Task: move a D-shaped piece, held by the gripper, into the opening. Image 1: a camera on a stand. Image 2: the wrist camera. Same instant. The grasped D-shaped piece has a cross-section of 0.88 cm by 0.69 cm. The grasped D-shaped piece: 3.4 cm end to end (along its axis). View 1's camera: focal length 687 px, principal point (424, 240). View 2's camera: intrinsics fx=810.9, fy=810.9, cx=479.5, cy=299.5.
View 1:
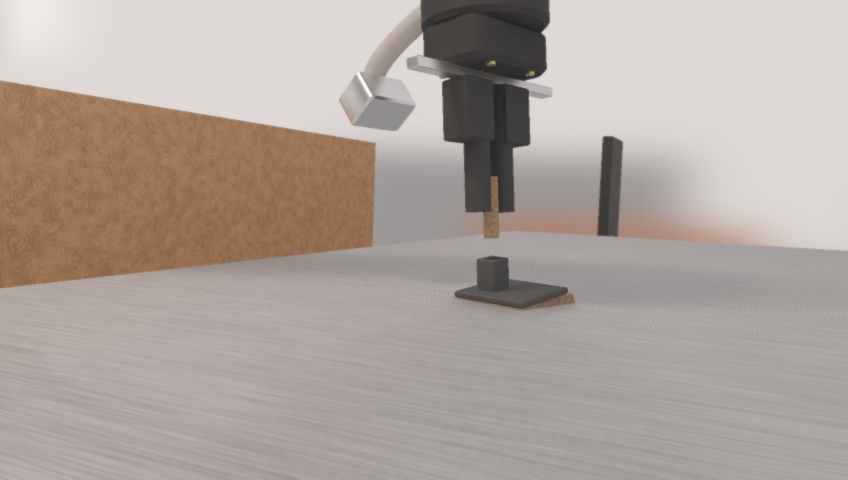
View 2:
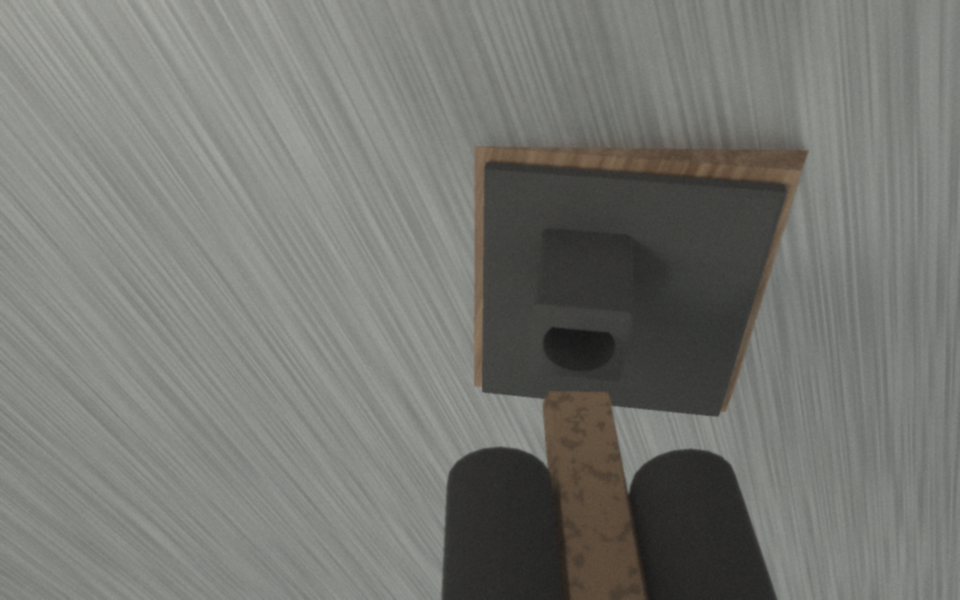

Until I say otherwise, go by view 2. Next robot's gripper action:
Swing the D-shaped piece's back end 8° left and 6° farther from the camera, pivoting on its leading end. Then slide it straight in.
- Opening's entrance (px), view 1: (492, 258)
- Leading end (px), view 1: (491, 238)
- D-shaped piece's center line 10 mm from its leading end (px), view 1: (490, 220)
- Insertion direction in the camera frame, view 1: [0.05, 0.99, 0.15]
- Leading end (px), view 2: (576, 406)
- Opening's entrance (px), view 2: (578, 346)
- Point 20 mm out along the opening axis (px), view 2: (571, 462)
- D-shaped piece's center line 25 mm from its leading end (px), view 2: (599, 573)
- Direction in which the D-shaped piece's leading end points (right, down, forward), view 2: [0.00, -0.58, 0.82]
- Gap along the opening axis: 11.3 mm
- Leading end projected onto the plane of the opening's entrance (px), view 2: (580, 344)
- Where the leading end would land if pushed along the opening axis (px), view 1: (492, 258)
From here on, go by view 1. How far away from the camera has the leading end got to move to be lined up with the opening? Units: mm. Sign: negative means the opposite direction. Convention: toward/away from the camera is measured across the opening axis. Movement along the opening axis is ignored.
-0.3
